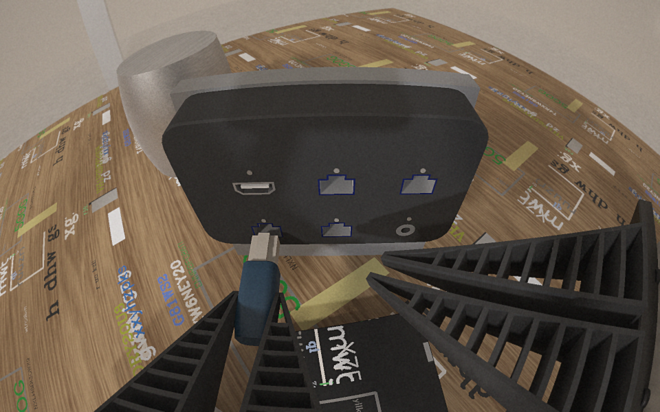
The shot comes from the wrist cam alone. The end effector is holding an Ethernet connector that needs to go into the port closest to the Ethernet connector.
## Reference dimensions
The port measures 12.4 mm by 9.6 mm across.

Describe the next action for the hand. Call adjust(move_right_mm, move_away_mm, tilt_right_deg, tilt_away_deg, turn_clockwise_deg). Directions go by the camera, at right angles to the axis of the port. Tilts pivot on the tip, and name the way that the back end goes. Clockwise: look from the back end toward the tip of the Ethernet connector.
adjust(-0.1, -0.2, 0, 0, 0)
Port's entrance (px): x=267, y=231
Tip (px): x=266, y=239
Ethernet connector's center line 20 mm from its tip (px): x=261, y=279
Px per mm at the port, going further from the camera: 1.2
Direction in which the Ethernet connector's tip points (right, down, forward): [0.00, -0.77, 0.64]
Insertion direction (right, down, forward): [0.00, -0.77, 0.64]
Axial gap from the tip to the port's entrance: 3.9 mm
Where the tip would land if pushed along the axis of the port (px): x=267, y=232
